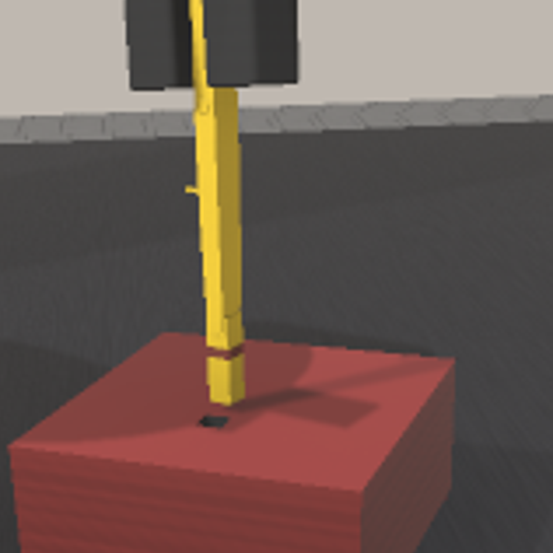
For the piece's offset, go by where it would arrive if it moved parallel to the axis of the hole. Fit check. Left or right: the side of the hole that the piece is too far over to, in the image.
Right
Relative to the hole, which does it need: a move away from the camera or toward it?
toward
